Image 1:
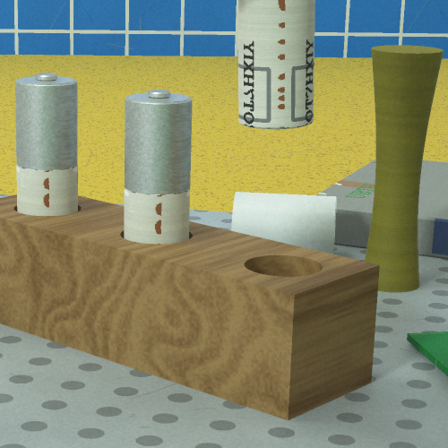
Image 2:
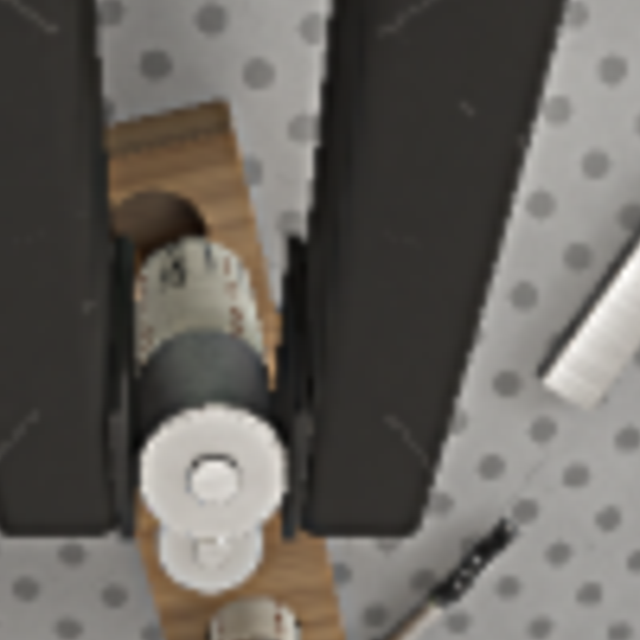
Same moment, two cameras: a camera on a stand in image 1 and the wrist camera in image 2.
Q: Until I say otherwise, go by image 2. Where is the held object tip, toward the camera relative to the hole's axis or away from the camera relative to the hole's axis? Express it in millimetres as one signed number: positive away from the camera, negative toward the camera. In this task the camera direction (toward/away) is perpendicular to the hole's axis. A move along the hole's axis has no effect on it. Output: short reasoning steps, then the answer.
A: Image 2: tip at [193, 293], hole at [154, 242]
Image 1: tip at [276, 123], hole at [283, 265]
Let g be the gap along the axis, d the offset away from image 2's camera, and s the offset to the right in image 2
s ≈ 5.5 mm
In image 2 it looks 6.0 mm out along the axis: 0.29 g + 0.96 d - 0.04 s = 6.0
In image 1 it looks 27.2 mm out along the axis: 0.96 g + 0.21 d - 0.17 s = 27.2
Solving: g = 29.9 mm, d = -2.5 mm
=> -2.5

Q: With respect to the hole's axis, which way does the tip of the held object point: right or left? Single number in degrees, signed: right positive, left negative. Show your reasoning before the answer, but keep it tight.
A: Tip at [193, 293]
50 mm back along its center line: [213, 475]
If it were straight, that would be at [193, 467]
The difference has a component of 20.3 px right
At about 10.73 px/mm, that's 20.3 / 10.73 = 1.9 mm
Its rear end leans asin(1.9 / 50) = 2° that way, so its tip points left
=> -2
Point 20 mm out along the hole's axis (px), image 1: [288, 168]
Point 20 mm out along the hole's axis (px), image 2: [150, 286]
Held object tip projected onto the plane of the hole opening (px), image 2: [193, 226]
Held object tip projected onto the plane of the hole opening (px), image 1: [269, 272]

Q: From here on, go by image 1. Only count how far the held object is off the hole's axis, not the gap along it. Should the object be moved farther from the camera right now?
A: Yes

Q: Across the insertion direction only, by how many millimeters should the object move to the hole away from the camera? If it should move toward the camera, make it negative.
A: +5.4 mm

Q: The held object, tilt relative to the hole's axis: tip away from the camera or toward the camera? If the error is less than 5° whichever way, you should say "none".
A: none
